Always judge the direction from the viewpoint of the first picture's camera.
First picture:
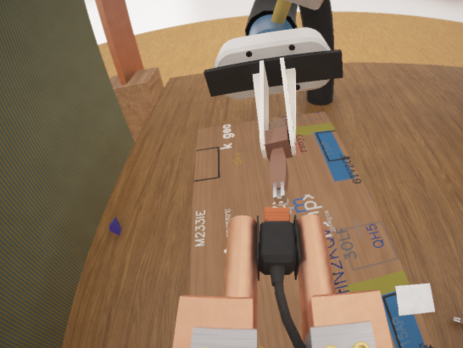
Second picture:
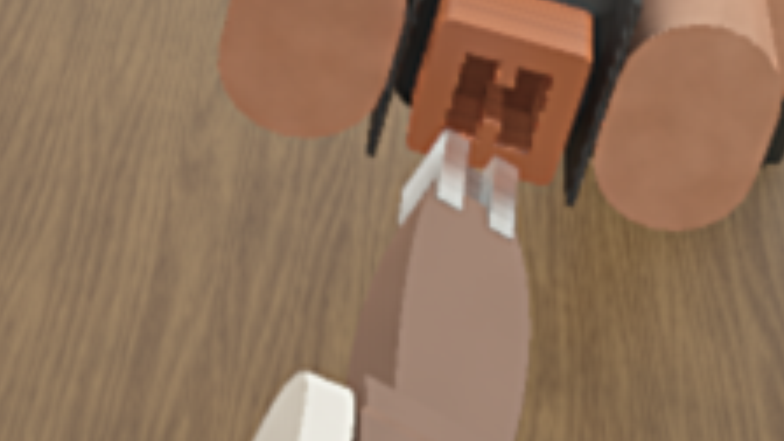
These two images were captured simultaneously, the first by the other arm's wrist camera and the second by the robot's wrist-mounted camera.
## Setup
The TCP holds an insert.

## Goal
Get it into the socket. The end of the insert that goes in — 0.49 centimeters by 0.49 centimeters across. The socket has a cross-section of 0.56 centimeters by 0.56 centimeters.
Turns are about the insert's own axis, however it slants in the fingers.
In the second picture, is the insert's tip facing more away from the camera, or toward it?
Away

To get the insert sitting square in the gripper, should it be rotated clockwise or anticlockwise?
Clockwise

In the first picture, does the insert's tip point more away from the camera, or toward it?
Toward

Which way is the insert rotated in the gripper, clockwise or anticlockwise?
Anticlockwise
